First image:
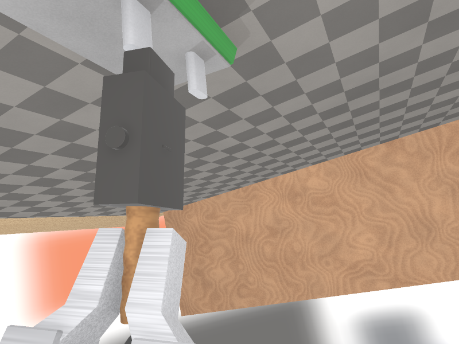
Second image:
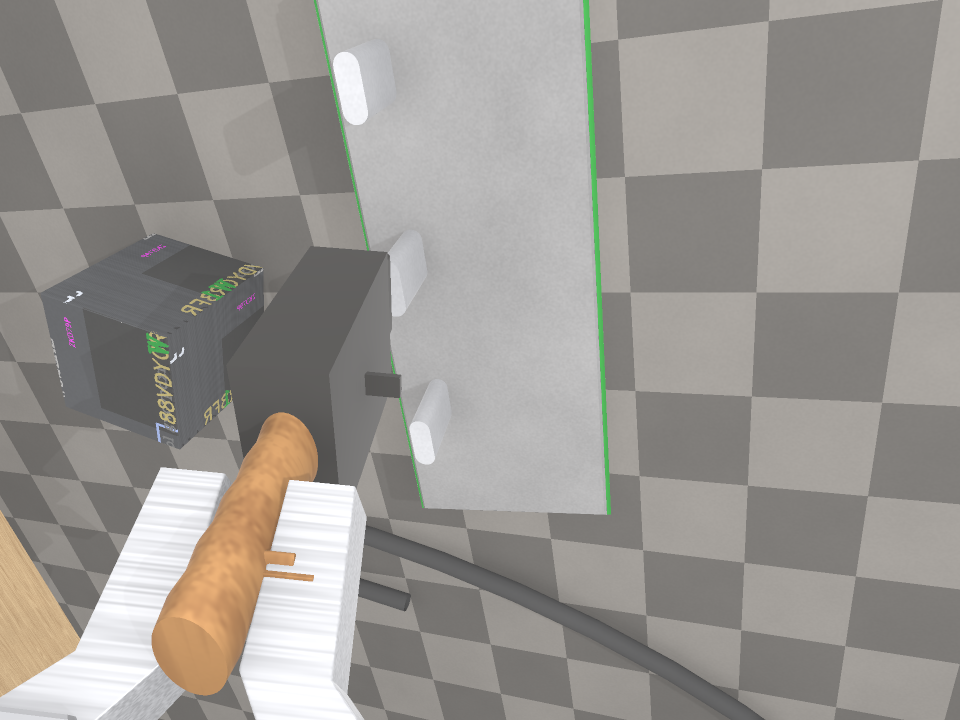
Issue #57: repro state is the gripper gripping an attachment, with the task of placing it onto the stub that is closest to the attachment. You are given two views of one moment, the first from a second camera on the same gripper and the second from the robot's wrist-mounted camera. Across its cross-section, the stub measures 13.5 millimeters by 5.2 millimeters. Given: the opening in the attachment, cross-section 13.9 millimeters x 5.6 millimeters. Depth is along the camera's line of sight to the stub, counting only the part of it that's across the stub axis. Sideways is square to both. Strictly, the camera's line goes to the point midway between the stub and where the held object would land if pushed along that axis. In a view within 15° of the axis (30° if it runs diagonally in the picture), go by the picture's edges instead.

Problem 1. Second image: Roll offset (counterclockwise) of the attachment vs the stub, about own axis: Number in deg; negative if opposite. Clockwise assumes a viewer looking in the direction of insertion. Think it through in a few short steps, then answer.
Across its leading end, its midline runs from (343, 289) to (391, 292)
Matched to the stub, that would run from (343, 292) to (390, 289)
So it's rolled about 10° clockwise
Final answer: -10
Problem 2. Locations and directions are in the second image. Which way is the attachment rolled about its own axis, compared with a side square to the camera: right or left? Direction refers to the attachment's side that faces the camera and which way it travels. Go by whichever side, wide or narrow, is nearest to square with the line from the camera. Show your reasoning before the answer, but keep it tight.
Across its leading end, its midline runs from (343, 289) to (391, 292)
Square to the camera, that would run from (344, 280) to (389, 301)
So it's rolled about 25° left
Final answer: left
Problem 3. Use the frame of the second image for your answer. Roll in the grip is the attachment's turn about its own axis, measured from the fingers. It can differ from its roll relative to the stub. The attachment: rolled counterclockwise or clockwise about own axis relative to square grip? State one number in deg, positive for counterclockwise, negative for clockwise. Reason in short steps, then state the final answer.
Across its leading end, its midline runs from (343, 289) to (391, 292)
Square in the fingers, that would run from (343, 289) to (391, 292)
So it's rolled about 0°
Final answer: 0
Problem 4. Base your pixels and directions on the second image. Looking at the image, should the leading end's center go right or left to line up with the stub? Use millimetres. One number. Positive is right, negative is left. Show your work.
Leading end at (367, 290), stub at (391, 289)
Gap along the axis ≈ 4.3 mm
Pushed straight on, it lands at (373, 282)
Its miss has a component of 18.6 px left
Scale that way ≈ 4.55 px/mm
Offset = 18.6 / 4.55 = 4.1 mm
Final answer: 4.1
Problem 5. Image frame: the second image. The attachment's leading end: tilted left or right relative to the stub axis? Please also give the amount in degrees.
6° left
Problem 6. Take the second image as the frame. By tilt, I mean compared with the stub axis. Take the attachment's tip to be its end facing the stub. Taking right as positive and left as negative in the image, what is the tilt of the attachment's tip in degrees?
-6°
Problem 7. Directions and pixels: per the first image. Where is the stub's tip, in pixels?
(138, 53)
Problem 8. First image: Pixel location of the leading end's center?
(150, 63)
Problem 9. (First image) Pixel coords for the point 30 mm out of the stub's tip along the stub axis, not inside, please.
(143, 130)
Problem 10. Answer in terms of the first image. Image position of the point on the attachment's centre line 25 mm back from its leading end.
(147, 127)
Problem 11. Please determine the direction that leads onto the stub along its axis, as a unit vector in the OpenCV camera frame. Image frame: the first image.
[-0.10, -0.98, 0.16]
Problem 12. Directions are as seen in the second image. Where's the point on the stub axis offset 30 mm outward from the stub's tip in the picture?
(344, 357)
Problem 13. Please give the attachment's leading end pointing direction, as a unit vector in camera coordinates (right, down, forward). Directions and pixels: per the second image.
[0.10, -0.54, 0.84]
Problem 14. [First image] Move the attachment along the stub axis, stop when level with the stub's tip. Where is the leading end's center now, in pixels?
(150, 52)
